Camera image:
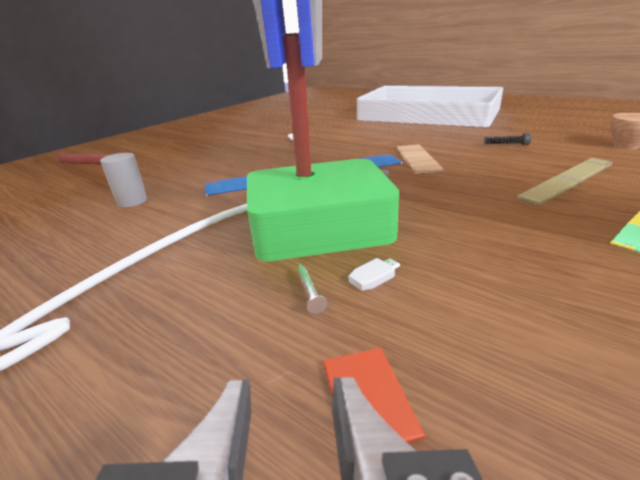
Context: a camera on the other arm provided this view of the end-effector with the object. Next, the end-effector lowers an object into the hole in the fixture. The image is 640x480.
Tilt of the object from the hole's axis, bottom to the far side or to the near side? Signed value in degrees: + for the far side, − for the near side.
10.6
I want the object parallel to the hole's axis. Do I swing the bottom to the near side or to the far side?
Near side
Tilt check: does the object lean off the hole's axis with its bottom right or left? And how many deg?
0.5 deg left
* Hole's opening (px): (305, 174)
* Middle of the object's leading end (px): (303, 173)
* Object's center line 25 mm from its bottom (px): (301, 138)
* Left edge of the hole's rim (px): (295, 174)
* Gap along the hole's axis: 1 mm
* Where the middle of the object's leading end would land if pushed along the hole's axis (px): (304, 174)
